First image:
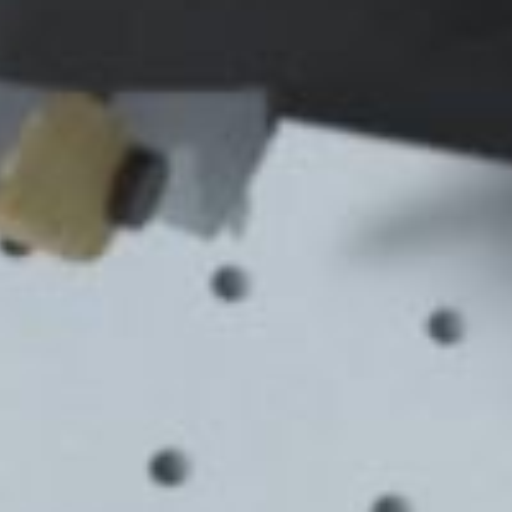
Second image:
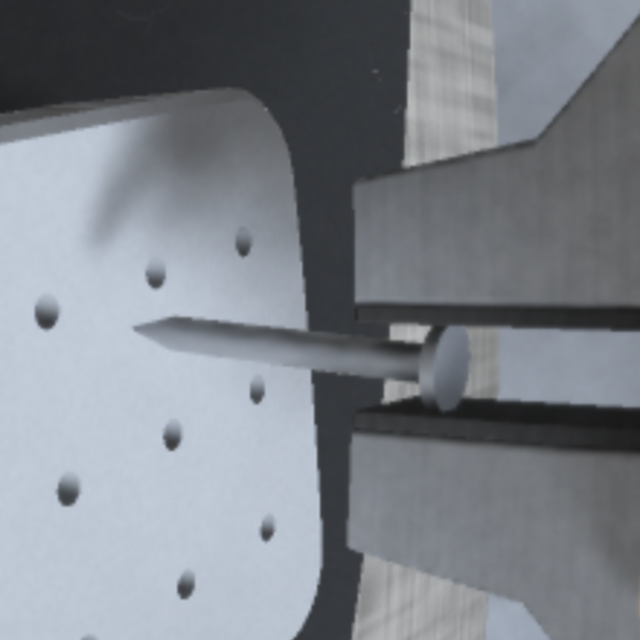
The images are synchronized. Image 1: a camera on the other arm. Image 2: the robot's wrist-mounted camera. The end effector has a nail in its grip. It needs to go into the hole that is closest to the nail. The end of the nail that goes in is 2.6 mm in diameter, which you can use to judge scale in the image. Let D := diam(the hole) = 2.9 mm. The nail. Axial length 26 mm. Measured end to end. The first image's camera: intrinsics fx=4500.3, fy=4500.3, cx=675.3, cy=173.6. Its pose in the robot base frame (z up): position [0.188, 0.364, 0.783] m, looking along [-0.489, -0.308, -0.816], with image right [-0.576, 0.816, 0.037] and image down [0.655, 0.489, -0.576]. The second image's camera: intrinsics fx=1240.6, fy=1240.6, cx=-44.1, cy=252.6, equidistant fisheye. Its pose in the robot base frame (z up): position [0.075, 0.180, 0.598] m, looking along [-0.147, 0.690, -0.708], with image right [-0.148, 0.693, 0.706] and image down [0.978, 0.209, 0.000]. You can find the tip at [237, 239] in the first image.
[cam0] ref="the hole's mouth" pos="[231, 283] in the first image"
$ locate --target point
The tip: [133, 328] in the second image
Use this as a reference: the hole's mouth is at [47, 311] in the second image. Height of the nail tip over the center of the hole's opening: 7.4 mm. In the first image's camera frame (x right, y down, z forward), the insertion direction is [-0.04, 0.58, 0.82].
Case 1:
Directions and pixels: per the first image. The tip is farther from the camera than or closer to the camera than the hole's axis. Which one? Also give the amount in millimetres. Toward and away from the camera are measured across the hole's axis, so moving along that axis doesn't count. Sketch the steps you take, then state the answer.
The first image: tip at [237, 239], hole at [231, 283]
The second image: tip at [133, 328], hole at [47, 311]
Let g be the gap along the axis, d the offset away from the first image's camera, and s the offset to the right in the first image
s ≈ 0.6 mm
In the first image it looks 2.8 mm out along the axis: 0.56 g + 0.83 d = 2.8
In the second image it looks 6.5 mm out along the axis: 0.76 g - 0.36 d + 0.54 s = 6.5
Solving: g = 7.4 mm, d = -1.6 mm
Final answer: 1.6 mm closer

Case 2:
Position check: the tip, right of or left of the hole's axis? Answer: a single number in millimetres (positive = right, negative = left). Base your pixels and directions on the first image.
+0.6
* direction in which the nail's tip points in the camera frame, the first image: [0.03, 0.55, 0.84]
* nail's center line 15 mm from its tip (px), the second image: [304, 349]
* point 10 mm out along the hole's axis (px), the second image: [151, 315]
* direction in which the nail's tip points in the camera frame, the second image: [-0.67, -0.06, 0.74]
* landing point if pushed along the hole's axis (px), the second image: [58, 324]
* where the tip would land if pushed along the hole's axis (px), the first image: [242, 302]

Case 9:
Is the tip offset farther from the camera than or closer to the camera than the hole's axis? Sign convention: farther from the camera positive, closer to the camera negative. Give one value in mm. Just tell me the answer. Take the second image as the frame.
+1.4

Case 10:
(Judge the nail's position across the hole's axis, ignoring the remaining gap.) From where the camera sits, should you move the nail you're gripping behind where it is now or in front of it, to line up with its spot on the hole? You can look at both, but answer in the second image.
In front
